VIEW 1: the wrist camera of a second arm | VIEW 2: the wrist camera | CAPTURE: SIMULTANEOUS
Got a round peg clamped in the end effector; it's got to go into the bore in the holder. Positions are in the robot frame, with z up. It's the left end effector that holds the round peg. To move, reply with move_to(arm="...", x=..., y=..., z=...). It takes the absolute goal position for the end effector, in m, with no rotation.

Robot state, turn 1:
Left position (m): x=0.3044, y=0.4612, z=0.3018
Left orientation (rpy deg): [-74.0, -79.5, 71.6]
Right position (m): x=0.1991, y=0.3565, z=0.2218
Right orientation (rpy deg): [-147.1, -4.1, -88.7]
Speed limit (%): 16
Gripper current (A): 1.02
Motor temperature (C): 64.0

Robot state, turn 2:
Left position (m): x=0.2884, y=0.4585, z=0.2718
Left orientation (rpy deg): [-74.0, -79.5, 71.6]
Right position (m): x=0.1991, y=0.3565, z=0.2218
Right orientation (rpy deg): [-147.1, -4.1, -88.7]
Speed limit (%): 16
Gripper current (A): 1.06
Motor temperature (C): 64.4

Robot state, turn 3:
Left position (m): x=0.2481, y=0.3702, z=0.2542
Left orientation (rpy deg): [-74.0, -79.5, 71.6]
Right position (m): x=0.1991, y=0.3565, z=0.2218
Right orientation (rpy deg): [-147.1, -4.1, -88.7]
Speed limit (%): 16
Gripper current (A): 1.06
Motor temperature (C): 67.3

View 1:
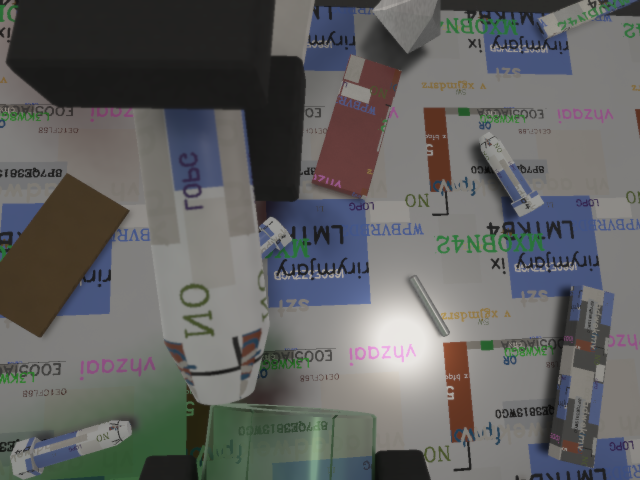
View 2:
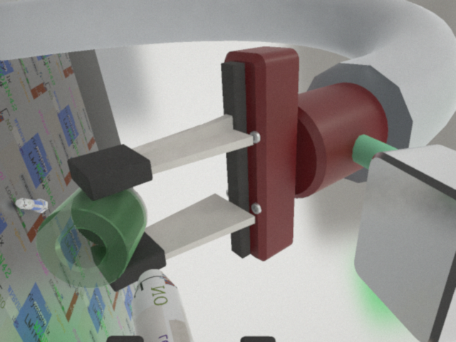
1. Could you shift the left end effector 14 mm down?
move_to(arm="left", x=0.2481, y=0.3702, z=0.2402)

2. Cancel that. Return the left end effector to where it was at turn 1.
move_to(arm="left", x=0.3044, y=0.4612, z=0.3018)
